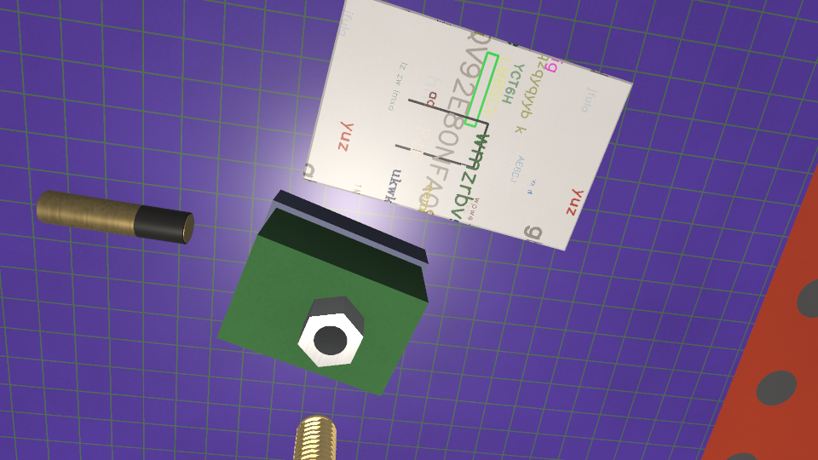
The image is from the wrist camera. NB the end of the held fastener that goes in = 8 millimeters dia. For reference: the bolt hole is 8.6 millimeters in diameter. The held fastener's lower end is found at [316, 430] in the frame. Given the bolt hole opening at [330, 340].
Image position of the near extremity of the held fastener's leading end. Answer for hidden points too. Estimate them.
[319, 414]
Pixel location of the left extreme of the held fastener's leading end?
[297, 428]
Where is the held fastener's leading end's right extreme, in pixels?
[335, 431]
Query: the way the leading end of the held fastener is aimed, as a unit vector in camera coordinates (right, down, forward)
[-0.11, -0.30, 0.95]
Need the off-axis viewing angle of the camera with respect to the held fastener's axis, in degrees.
38
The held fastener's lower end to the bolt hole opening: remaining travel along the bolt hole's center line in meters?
0.0310 m
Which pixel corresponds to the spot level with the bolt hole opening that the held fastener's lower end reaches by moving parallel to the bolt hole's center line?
[330, 349]
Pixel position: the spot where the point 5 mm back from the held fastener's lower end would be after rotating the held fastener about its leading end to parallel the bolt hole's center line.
[313, 447]
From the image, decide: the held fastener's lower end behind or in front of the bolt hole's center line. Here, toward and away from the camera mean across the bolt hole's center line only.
Behind
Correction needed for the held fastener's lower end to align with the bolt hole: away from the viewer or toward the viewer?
Toward
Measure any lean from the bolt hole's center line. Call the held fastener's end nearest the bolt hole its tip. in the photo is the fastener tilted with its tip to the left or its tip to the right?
left
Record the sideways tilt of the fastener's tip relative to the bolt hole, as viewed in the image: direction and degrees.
Left, 3°
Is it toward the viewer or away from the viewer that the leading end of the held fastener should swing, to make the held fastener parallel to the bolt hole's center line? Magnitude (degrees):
1° toward
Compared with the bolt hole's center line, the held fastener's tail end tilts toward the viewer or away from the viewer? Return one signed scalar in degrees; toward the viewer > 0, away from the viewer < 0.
1
